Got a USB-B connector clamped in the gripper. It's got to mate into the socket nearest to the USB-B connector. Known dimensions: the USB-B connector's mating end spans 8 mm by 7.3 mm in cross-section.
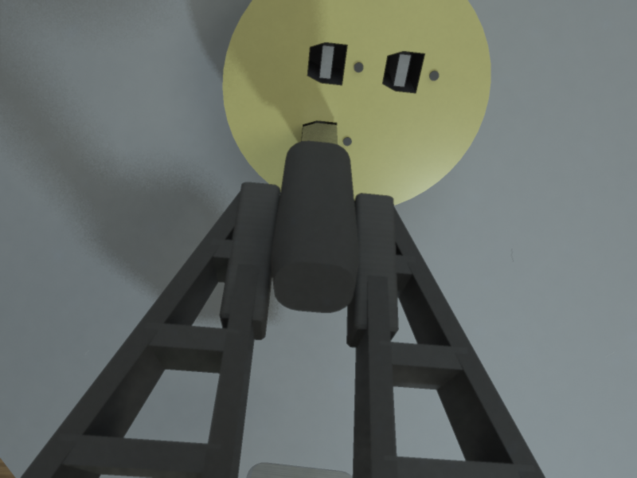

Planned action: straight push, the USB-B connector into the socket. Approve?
Yes. It's lined up and straight, so slide it straight in.

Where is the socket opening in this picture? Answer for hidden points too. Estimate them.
[318, 138]

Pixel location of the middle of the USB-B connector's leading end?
[318, 139]

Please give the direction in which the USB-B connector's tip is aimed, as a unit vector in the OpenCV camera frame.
[0.01, -0.60, 0.80]

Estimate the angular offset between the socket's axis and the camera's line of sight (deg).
24.4°

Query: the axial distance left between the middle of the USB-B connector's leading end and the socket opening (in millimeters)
1.1 mm

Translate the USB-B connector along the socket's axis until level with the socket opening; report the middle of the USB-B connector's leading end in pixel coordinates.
[318, 137]
